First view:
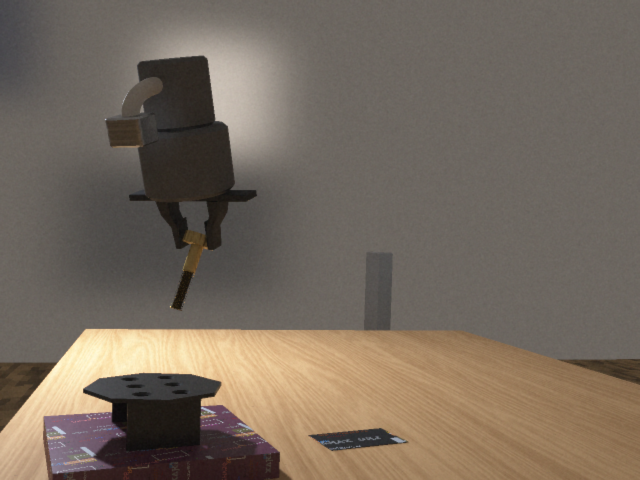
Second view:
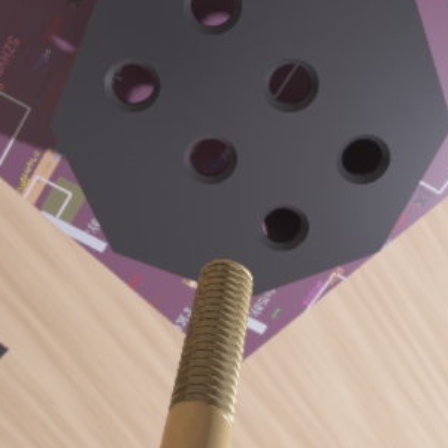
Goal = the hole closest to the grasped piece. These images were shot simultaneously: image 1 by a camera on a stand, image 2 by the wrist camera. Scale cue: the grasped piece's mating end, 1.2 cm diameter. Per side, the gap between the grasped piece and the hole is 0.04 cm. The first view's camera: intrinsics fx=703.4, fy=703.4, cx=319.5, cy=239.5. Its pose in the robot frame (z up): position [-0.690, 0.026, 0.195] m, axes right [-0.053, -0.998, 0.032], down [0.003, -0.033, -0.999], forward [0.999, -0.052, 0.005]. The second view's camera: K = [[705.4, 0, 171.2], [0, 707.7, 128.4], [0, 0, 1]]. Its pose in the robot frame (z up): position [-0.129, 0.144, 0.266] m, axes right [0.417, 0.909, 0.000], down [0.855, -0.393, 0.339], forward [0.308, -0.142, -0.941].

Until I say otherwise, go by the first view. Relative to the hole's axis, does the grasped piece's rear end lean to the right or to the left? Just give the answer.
Right
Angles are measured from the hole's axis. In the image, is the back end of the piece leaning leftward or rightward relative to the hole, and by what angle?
Rightward, 17°
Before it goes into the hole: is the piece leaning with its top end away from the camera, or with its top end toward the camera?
away
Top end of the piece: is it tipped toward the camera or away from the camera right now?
away
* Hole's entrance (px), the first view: (173, 384)
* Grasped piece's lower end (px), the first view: (175, 309)
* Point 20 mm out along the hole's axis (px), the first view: (174, 362)
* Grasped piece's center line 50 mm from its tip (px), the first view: (193, 256)
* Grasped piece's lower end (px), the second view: (226, 278)
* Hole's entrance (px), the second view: (210, 159)
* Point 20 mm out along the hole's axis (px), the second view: (214, 186)
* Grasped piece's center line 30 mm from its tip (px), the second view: (204, 394)
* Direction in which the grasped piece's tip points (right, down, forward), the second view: [0.20, -0.53, 0.82]
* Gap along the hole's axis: 67.8 mm
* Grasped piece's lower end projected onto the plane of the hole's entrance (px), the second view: (210, 159)
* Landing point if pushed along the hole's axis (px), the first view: (173, 384)
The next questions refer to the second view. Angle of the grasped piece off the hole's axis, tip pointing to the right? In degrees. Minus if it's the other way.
13
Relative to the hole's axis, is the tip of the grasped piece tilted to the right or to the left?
Right
